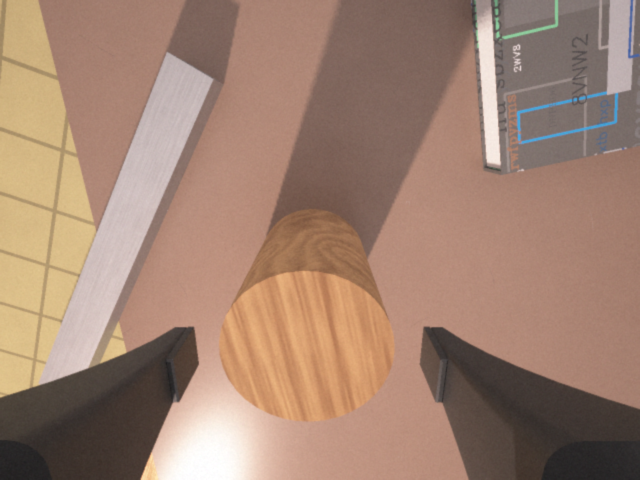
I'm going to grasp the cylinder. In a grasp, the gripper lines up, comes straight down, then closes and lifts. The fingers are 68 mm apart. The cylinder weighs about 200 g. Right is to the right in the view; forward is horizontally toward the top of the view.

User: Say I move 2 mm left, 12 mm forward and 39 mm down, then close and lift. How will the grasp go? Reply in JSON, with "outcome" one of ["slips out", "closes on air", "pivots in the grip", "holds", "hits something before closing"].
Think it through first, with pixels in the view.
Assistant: Open fingertips: [222, 261] and [392, 261]
Their height above the table: 81 mm
Way in: clear.
The fingers overlap it by 18 mm from their tips.
They meet a corner or a slope.
That's too steep for friction to hold.
Answer: {"outcome": "slips out"}
